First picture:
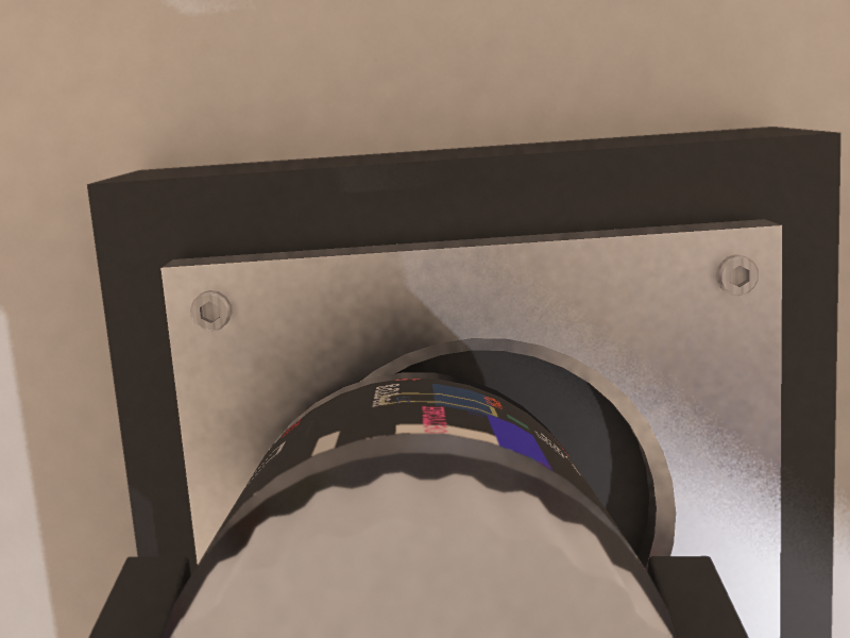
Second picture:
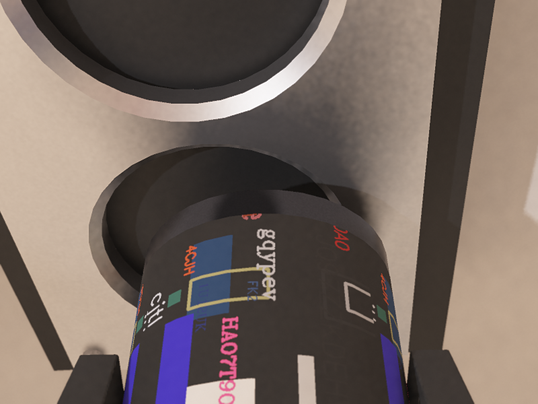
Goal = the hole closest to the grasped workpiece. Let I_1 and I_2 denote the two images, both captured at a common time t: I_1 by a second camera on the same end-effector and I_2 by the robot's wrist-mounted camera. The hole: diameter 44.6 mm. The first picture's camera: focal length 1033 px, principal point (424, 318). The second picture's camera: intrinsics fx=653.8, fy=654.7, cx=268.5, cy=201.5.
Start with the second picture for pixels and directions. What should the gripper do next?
Swing the grasped workpiece's rear end 7 degrees towards the camera, pivoting on its leading end. Move the grasped workpiece 8.3 mm left and 1.1 mm away from the camera. Then slide it straight in.
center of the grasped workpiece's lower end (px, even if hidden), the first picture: (416, 543)
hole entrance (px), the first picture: (483, 525)
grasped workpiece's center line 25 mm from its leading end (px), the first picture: (418, 622)
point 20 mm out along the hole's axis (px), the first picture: (495, 602)
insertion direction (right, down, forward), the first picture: [-0.01, -0.21, 0.98]
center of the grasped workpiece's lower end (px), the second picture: (266, 262)
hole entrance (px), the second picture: (221, 250)
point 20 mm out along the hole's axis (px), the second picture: (215, 337)
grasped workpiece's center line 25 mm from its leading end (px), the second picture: (265, 392)
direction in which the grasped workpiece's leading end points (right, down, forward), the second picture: [0.00, -0.74, 0.67]
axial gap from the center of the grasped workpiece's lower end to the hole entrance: 3.9 mm
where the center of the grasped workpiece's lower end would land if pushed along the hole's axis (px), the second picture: (266, 247)
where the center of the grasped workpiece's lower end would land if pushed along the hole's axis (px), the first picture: (416, 530)
